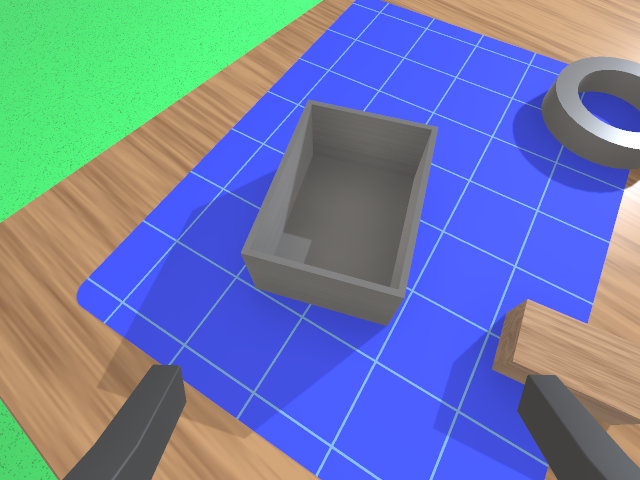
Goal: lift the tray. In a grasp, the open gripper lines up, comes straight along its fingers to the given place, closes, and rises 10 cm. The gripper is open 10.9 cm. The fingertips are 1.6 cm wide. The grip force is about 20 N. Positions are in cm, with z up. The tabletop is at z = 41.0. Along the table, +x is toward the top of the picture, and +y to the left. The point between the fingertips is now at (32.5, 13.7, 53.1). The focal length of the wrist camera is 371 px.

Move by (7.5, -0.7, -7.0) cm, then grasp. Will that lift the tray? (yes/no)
no

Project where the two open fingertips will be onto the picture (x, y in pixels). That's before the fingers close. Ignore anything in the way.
(256, 261) and (442, 266)

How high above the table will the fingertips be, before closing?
5.1 cm
